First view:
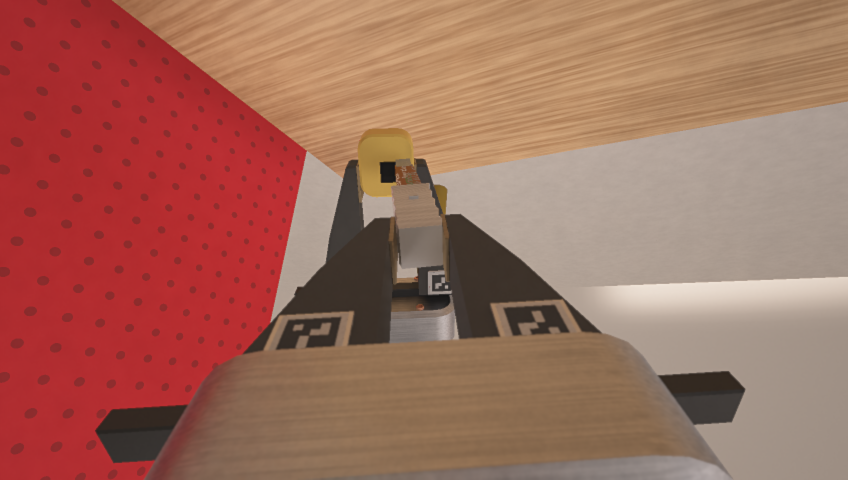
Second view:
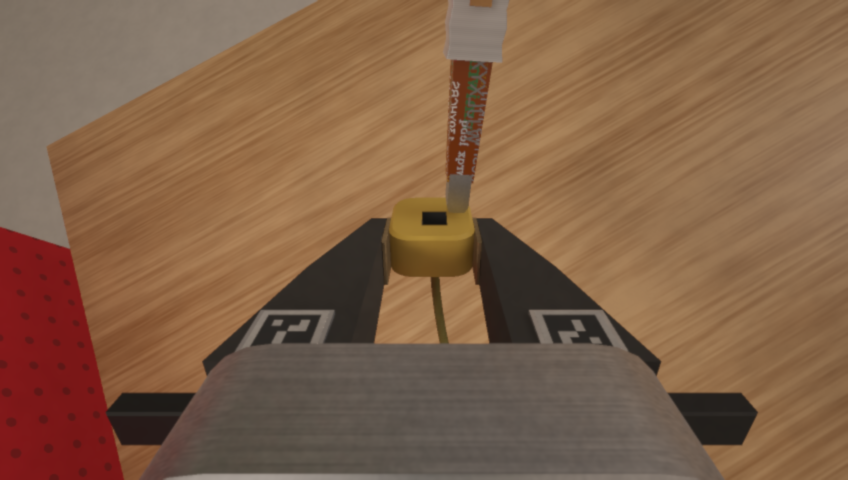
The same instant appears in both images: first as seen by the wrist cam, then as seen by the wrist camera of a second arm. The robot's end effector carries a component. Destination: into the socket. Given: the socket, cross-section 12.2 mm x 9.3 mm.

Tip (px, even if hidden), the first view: (402, 166)
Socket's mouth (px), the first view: (388, 172)
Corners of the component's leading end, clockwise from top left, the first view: (397, 160), (407, 159), (408, 173), (398, 173)
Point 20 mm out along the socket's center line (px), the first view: (387, 184)
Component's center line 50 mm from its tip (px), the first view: (410, 201)
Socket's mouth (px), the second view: (434, 218)
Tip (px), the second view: (455, 208)
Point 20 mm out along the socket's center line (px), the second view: (434, 165)
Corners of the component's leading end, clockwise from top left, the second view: (447, 203), (462, 204), (464, 213), (449, 212)
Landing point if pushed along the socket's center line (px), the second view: (455, 214)
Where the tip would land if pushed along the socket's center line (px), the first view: (402, 165)

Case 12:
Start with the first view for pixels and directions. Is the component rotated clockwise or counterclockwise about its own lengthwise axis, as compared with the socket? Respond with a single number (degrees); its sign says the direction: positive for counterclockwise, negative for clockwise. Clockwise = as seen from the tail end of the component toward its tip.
2

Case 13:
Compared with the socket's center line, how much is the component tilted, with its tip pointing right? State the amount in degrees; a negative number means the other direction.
-4

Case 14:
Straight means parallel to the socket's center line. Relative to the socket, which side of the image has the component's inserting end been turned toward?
Left

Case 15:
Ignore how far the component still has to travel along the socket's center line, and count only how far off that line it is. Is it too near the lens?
Yes

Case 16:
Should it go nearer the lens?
No

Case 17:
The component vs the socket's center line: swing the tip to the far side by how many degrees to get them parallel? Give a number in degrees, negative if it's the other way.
1

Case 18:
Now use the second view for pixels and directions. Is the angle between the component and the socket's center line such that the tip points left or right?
Left

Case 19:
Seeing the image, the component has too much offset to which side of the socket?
The right

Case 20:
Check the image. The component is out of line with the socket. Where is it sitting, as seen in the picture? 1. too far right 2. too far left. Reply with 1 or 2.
1
